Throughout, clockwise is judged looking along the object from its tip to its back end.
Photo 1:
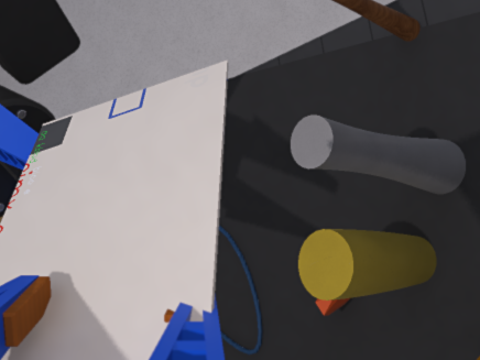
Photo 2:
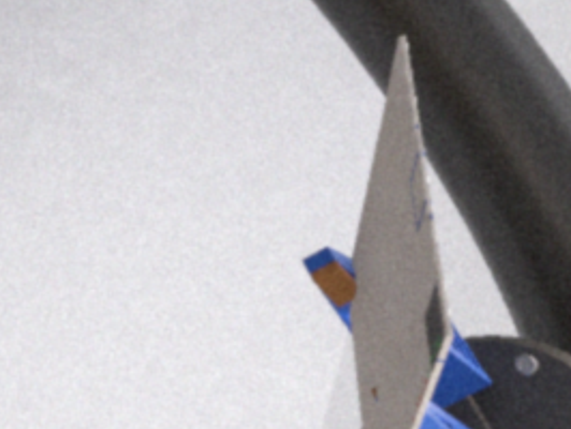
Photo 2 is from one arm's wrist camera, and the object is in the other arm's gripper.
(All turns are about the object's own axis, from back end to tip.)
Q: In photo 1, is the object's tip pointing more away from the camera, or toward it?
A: Away
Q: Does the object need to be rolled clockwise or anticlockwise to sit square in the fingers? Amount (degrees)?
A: 20° anticlockwise
